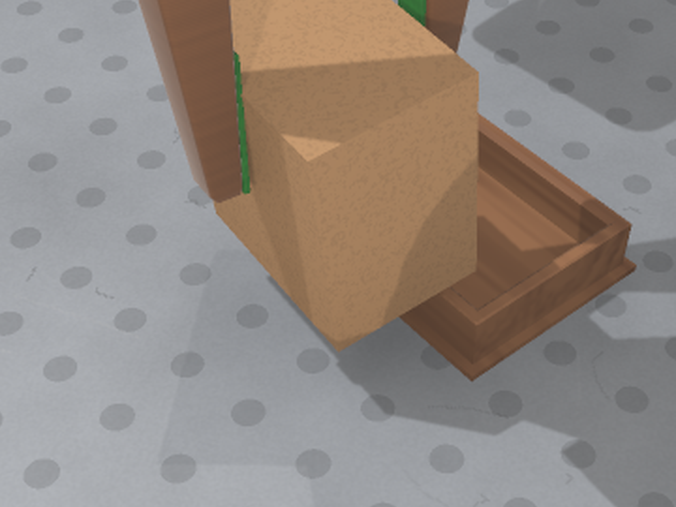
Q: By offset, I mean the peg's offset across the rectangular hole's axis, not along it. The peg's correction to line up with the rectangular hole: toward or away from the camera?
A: Away

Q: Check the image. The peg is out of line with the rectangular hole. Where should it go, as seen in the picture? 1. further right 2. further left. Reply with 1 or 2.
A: 1

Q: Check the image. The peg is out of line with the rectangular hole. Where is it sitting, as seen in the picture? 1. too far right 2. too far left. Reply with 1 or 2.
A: 2

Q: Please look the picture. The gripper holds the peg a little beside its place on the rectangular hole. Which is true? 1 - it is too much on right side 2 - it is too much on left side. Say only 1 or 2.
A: 2

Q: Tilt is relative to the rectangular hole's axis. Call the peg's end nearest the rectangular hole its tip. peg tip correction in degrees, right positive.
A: -3.4

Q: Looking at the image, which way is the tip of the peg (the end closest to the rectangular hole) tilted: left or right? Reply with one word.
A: right

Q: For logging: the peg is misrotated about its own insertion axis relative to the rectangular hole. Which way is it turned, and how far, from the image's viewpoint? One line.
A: clockwise 4.6 degrees

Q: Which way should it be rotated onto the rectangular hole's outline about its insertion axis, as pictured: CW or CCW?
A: CCW

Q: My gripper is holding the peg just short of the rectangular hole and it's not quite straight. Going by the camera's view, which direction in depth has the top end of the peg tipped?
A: Toward the camera

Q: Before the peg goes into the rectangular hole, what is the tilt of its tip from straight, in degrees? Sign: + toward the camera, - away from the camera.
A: -3.2°

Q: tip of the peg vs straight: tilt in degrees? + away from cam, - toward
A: +3.2°
